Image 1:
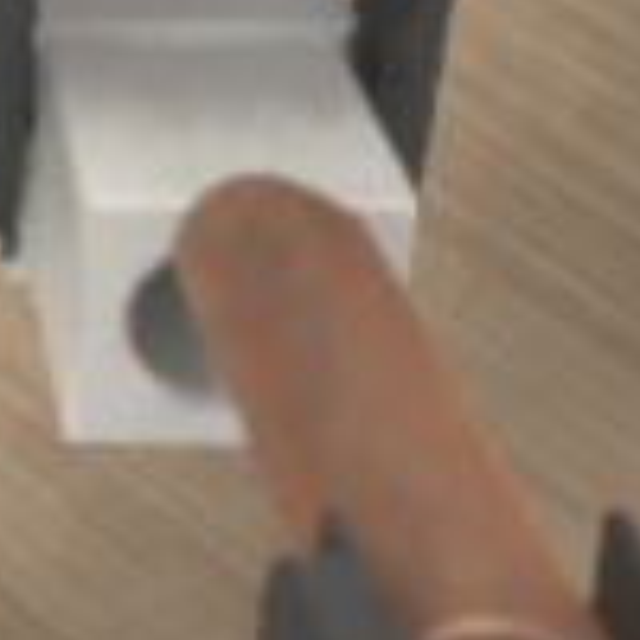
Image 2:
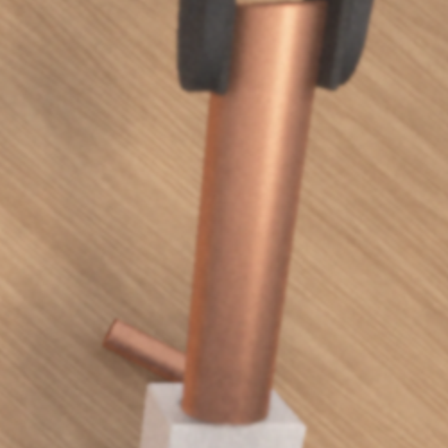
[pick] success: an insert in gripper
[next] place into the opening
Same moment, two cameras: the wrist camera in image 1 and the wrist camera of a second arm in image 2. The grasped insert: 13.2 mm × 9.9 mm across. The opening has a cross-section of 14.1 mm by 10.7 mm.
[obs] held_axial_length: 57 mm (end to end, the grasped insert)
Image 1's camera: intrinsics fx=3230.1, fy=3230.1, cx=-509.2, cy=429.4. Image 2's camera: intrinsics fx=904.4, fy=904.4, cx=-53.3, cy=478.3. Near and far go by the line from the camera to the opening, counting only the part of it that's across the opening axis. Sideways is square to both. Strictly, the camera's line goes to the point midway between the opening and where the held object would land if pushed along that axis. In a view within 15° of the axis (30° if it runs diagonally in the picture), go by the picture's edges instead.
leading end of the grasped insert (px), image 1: (273, 253)
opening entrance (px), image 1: (238, 326)
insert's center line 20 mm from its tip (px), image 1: (342, 391)
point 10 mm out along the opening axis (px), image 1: (262, 394)
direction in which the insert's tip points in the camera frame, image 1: [0.02, -0.45, 0.89]
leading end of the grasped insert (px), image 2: (223, 411)
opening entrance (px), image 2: (222, 402)
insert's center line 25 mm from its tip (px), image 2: (242, 252)
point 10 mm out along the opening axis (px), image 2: (232, 344)
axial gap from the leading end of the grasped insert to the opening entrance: 1 mm
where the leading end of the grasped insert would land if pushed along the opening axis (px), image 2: (222, 416)
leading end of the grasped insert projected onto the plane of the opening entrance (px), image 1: (271, 248)
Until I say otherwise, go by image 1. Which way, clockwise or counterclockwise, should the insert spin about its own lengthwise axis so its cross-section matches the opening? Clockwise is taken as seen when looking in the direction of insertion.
counterclockwise
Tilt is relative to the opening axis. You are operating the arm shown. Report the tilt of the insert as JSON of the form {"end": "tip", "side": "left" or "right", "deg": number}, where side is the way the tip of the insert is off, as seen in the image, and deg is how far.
{"end": "tip", "side": "left", "deg": 2.1}
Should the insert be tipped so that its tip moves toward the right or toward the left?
Its tip should move toward the right.
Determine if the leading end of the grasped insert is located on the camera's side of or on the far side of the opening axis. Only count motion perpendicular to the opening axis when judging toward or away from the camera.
camera's side
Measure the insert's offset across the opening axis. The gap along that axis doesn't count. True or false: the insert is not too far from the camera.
True
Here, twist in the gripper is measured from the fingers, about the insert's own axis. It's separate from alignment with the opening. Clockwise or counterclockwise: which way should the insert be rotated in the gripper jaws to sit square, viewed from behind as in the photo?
Counterclockwise
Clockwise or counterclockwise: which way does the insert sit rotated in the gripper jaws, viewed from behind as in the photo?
Clockwise
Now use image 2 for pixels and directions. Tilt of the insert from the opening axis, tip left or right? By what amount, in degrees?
2.1° right
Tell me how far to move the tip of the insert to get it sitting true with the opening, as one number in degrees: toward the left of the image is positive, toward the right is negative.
2.1°
